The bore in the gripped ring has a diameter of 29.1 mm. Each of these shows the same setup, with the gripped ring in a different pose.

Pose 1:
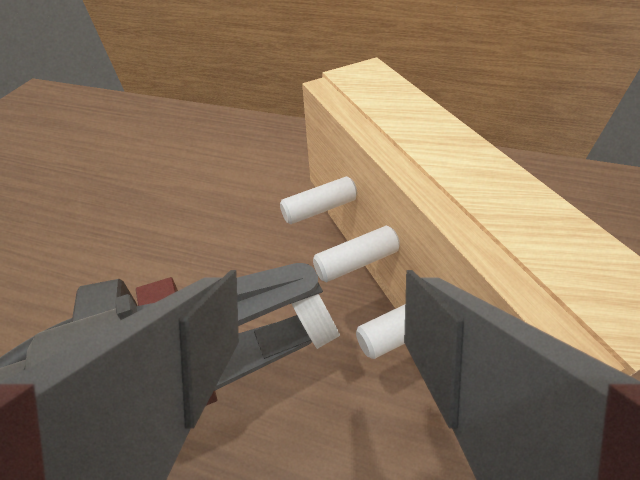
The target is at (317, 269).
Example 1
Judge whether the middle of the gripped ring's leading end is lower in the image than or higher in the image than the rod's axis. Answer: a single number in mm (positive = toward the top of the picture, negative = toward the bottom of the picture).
-17.0
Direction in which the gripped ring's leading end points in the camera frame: [0.87, -0.47, 0.10]

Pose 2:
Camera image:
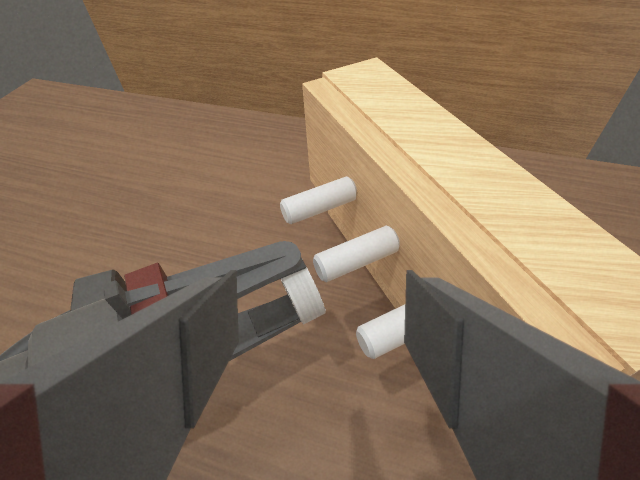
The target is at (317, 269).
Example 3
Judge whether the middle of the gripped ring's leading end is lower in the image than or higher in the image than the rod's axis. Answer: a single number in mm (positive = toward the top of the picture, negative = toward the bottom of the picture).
-2.2
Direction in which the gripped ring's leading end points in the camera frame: [0.89, -0.43, 0.15]

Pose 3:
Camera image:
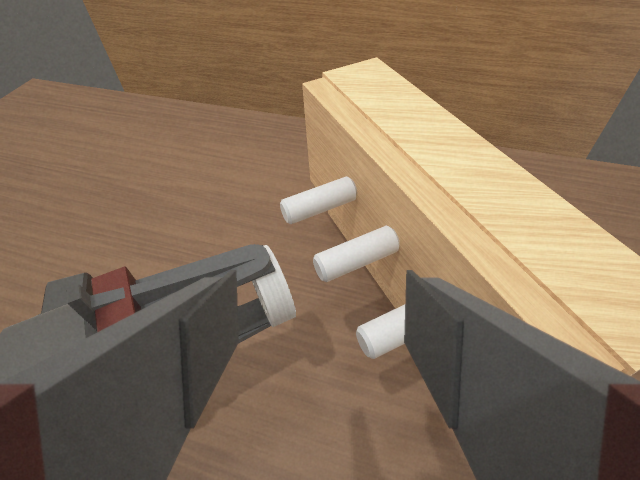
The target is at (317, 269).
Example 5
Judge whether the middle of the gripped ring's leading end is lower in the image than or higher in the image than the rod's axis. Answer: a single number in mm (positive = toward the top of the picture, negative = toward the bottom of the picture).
2.5
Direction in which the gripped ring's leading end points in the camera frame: [0.90, -0.36, 0.25]

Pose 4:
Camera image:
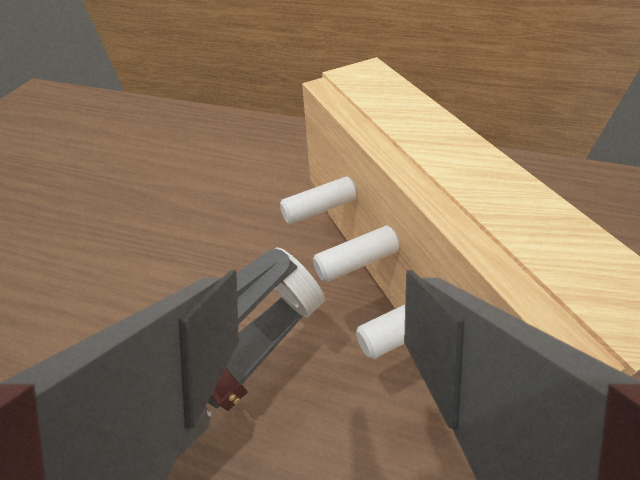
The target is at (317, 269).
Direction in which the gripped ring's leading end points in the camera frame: [0.71, -0.63, 0.32]

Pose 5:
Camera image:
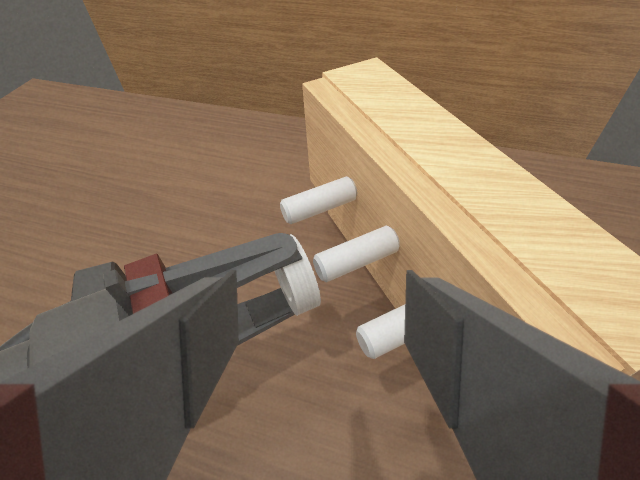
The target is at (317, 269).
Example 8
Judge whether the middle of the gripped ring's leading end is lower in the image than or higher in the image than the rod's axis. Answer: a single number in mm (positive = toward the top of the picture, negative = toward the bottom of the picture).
2.9
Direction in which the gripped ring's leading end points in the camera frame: [0.90, -0.35, 0.25]

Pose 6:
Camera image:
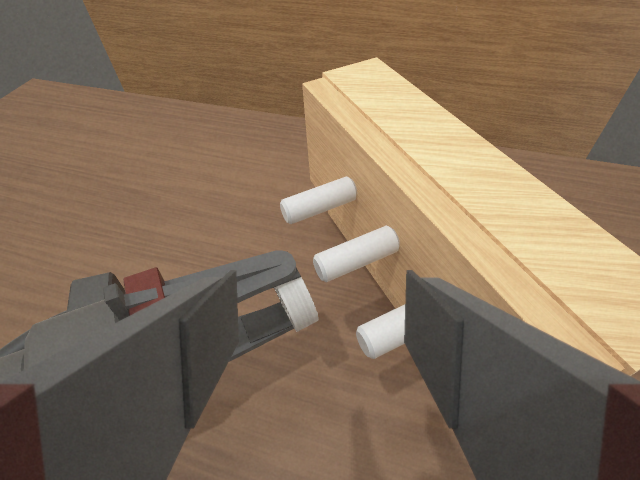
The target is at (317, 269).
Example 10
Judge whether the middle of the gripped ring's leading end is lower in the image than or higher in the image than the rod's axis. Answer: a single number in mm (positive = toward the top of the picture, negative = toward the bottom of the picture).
-5.4
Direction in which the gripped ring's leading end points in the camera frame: [0.88, -0.43, 0.19]

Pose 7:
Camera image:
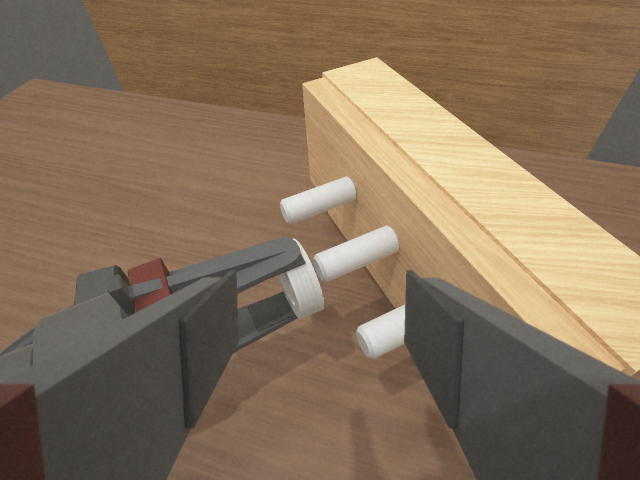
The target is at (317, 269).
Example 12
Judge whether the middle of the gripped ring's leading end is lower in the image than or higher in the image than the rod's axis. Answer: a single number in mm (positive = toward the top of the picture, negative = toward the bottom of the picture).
0.0
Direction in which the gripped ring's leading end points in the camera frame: [0.90, -0.36, 0.25]

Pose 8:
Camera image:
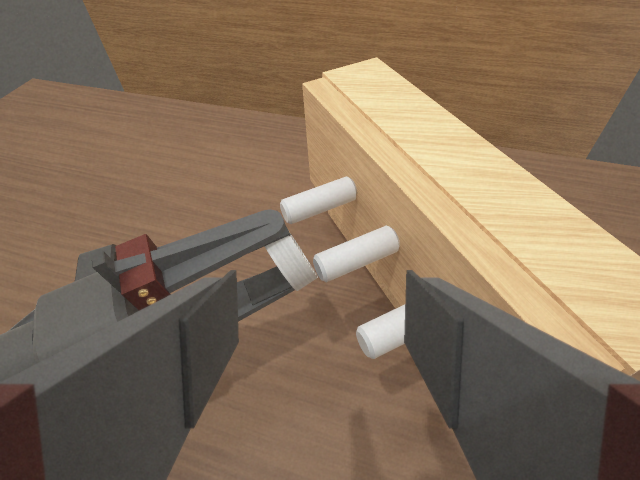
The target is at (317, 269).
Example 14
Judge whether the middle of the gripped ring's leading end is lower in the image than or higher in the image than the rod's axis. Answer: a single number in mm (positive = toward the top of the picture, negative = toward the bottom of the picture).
18.8
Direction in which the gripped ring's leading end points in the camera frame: [0.84, -0.54, 0.03]
